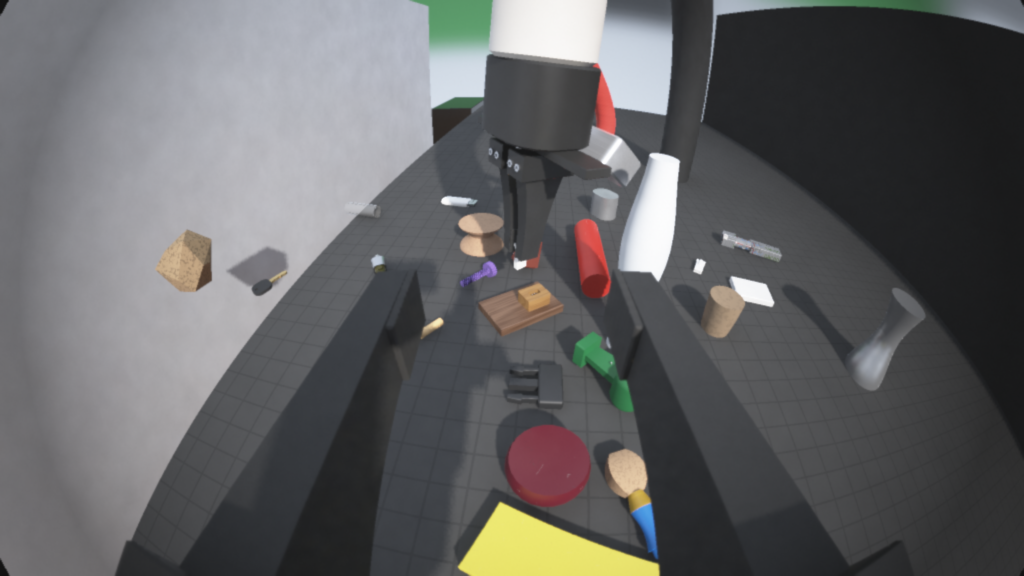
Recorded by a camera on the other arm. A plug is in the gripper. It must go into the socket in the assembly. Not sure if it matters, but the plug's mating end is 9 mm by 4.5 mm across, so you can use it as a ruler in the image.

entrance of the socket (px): x=534, y=292
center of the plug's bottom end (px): x=519, y=266
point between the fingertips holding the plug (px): x=520, y=252
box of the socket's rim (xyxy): [527, 288, 541, 295]
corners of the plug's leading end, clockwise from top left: x=513, y=267, x=522, y=263, x=526, y=266, x=517, y=270
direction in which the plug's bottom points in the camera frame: [-0.06, 0.76, 0.65]
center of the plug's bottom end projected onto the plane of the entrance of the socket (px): x=518, y=289
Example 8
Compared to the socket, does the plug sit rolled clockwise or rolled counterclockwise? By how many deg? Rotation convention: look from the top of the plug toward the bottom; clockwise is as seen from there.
Unclear from this view: probably between 3.0° counterclockwise and 38.0° counterclockwise. I'd look again from closer, or from another side.
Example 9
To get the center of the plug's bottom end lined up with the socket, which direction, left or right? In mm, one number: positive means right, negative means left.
+12.7
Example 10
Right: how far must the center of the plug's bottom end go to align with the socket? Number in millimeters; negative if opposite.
+12.7
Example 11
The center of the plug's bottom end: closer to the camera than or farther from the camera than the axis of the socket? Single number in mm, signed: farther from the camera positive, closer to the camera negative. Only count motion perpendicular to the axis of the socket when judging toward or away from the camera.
+2.4
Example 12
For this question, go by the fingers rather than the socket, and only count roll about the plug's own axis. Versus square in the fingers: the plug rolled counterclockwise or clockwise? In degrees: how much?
Can't tell exactly from this view: somewhere between 17.0° clockwise and 18.0° counterclockwise. I'd look again from closer, or from another side.
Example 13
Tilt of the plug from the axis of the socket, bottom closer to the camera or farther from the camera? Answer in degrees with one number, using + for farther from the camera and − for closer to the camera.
+3.4
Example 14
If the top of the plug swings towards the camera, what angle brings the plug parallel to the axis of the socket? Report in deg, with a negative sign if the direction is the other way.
-3.4
